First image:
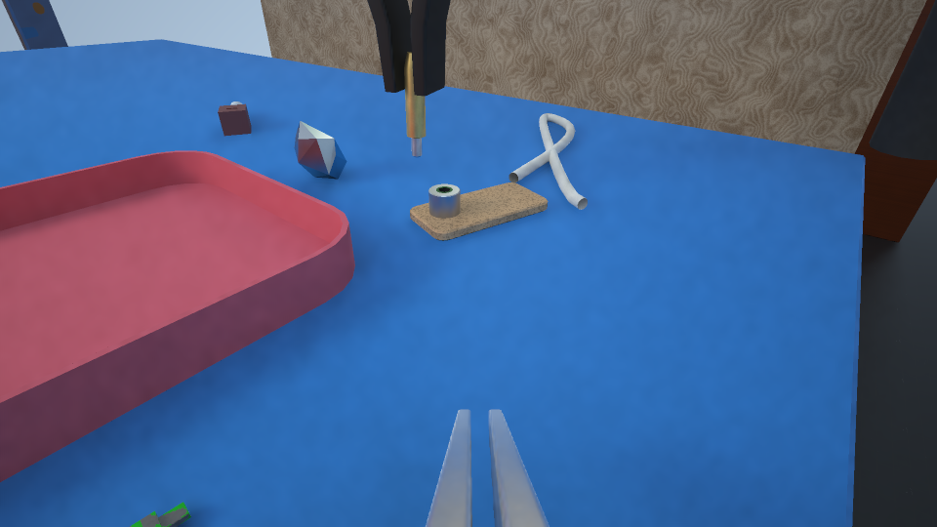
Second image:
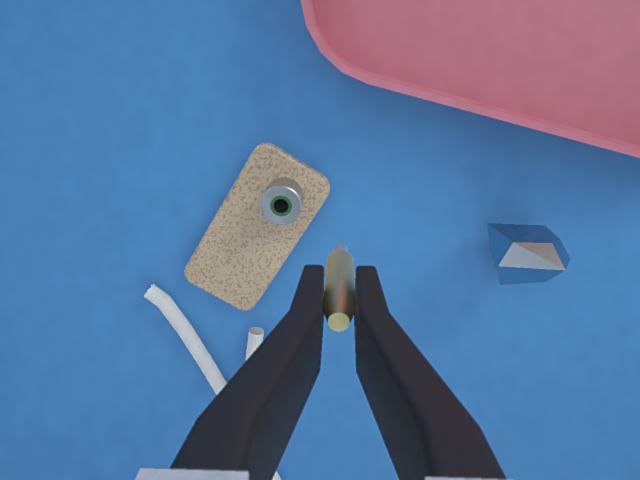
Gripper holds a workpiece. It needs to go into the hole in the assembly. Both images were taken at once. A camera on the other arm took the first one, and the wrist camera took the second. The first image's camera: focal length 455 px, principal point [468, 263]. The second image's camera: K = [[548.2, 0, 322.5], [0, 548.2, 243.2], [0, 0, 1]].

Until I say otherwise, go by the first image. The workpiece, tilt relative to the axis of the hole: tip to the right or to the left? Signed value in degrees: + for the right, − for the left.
-1
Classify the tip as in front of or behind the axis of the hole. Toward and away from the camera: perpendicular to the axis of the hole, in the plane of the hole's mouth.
Behind
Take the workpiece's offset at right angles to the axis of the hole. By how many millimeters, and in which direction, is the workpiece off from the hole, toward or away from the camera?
23 mm away from the camera
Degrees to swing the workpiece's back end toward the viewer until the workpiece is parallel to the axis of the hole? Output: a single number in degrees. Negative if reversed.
2
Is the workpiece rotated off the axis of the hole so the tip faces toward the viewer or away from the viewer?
Toward
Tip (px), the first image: [417, 156]
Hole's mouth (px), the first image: [444, 189]
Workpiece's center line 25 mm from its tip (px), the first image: [415, 107]
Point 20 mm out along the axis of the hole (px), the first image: [443, 150]
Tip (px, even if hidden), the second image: [340, 249]
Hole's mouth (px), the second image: [281, 206]
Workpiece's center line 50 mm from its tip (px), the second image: [338, 321]
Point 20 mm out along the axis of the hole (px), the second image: [274, 224]
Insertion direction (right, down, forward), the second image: [0.04, -0.38, 0.92]
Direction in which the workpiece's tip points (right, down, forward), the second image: [0.04, -0.42, 0.91]
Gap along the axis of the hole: 10 mm
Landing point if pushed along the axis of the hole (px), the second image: [340, 239]
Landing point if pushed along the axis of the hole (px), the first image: [417, 173]
